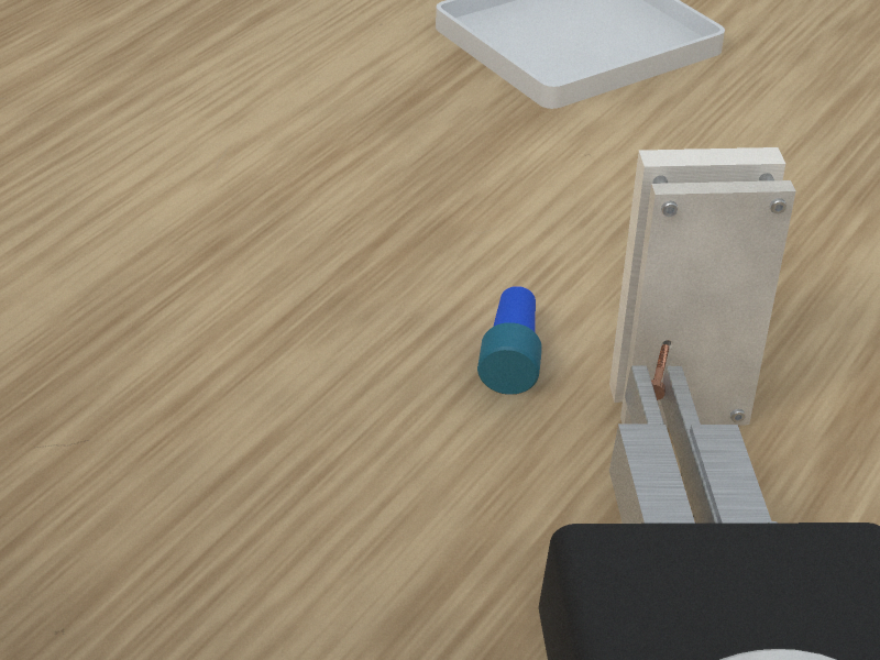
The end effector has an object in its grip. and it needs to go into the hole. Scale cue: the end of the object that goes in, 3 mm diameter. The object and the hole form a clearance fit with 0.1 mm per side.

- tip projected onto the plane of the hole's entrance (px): (663, 339)

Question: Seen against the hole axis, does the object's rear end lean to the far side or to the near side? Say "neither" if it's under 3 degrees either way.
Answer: near side

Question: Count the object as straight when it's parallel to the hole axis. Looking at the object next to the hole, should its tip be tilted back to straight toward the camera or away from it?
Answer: Its tip should be tilted back toward the camera.
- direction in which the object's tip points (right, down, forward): [0.25, -0.59, 0.77]

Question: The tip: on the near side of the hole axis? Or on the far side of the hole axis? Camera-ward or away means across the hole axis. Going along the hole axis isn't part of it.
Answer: near side

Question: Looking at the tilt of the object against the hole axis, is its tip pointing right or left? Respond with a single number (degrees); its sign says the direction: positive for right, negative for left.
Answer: 18

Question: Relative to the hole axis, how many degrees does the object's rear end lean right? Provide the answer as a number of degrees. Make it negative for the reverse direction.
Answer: -18
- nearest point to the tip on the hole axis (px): (669, 352)
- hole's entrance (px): (667, 344)

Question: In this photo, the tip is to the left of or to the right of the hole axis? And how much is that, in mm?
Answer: 0.9 mm left

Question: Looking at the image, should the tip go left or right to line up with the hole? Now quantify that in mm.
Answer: 0.9 mm right
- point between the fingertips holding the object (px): (652, 379)
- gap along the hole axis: 4.2 mm
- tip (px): (665, 347)
